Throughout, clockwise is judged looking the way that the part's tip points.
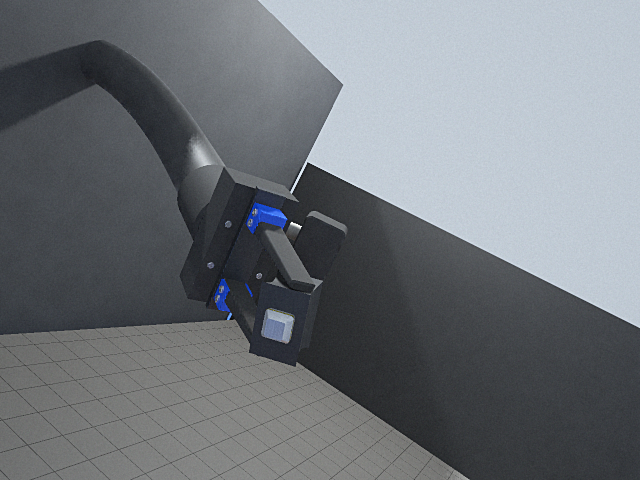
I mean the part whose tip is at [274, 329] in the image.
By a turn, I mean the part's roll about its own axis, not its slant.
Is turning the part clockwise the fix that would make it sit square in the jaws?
no

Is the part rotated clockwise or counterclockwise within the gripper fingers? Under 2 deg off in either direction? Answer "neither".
clockwise
